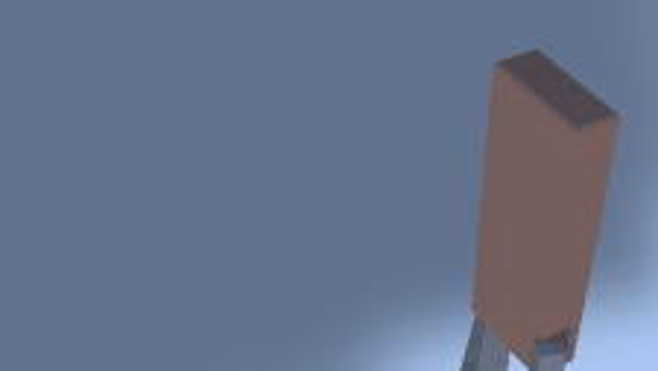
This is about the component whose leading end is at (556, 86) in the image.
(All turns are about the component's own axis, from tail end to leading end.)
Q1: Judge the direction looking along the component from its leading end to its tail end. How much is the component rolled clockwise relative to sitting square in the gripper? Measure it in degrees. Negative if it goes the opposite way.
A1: -19
